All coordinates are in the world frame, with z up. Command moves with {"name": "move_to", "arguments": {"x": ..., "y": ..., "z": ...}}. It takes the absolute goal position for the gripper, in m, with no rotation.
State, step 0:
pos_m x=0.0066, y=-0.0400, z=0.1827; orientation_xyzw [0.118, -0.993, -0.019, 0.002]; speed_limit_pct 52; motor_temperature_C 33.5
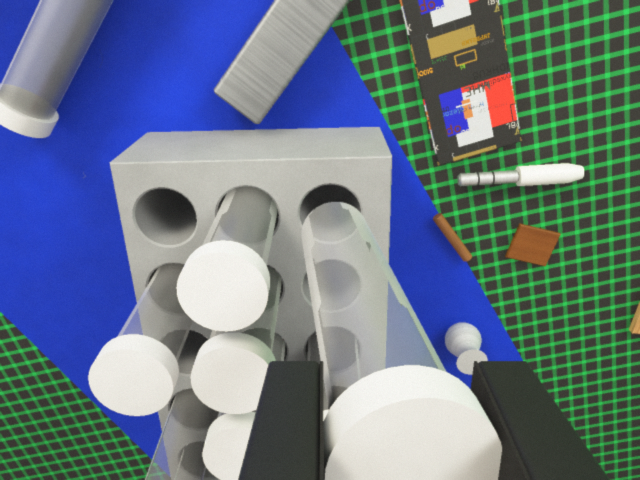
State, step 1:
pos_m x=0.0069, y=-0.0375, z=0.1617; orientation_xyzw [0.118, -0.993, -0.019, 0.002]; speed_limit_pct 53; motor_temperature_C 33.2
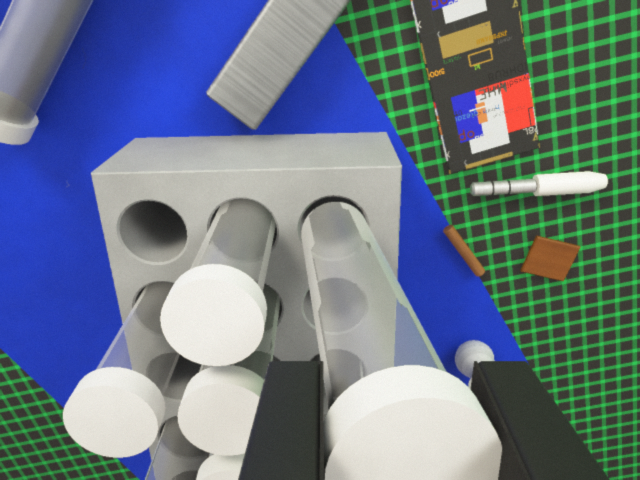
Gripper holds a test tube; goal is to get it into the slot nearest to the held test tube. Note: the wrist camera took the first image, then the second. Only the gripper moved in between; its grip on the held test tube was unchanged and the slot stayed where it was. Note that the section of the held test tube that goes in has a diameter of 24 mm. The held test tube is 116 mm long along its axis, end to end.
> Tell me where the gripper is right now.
x=0.0069, y=-0.0375, z=0.1617
